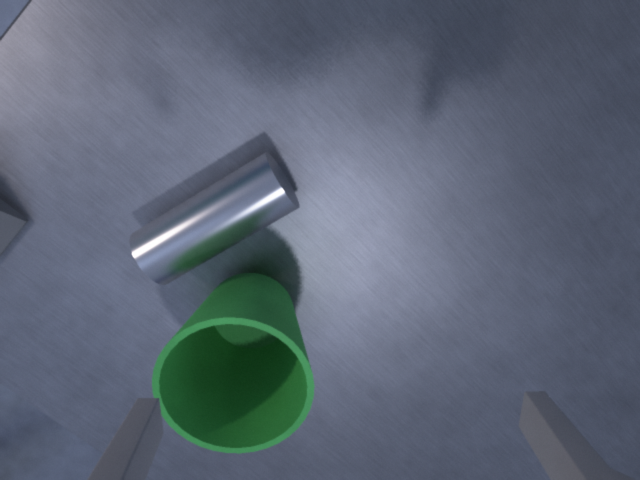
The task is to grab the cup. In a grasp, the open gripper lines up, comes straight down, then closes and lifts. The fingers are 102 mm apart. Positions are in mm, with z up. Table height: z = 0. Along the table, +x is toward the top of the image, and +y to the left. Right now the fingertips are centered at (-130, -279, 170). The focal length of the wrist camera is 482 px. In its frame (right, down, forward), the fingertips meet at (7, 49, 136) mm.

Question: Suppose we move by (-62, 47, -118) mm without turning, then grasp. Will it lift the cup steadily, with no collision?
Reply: Yes

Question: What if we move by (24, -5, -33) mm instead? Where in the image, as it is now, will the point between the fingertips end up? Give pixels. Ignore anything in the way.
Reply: (353, 285)

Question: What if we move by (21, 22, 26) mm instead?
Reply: (253, 417)

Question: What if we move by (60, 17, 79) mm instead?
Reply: (225, 454)

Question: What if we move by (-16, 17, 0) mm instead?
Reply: (283, 460)

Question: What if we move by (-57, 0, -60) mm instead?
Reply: (331, 428)

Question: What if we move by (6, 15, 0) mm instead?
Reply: (291, 395)

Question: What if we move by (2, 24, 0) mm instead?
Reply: (259, 408)

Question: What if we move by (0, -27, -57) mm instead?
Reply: (399, 315)
